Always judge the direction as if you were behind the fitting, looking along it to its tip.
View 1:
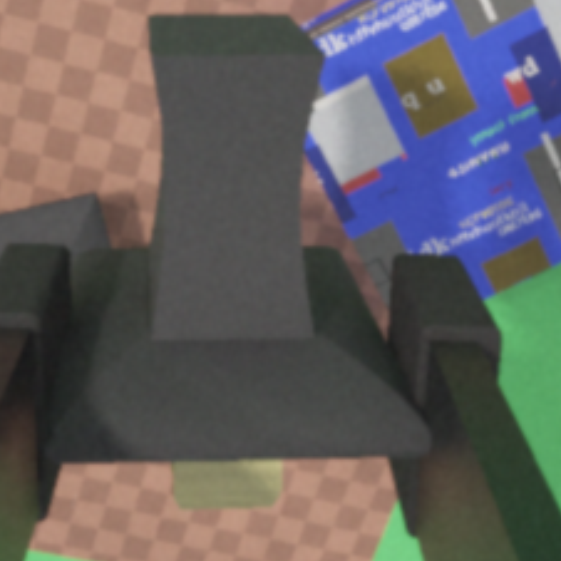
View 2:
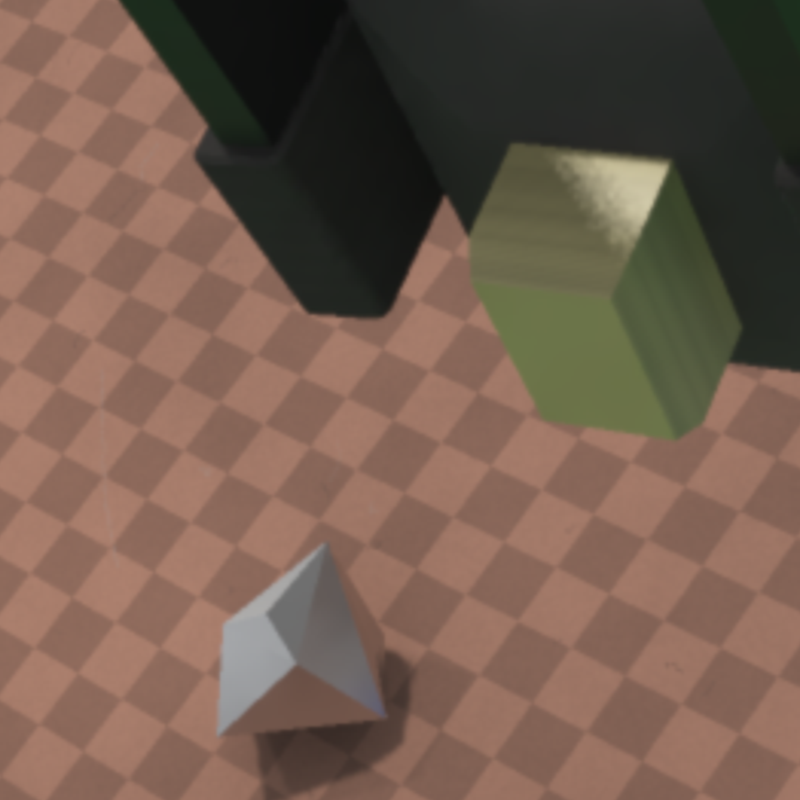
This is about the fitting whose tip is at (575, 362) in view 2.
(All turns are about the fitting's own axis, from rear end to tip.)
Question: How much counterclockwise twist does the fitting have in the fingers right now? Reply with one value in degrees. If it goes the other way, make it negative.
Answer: 6
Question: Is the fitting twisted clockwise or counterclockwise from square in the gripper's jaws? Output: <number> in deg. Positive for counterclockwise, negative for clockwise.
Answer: 6
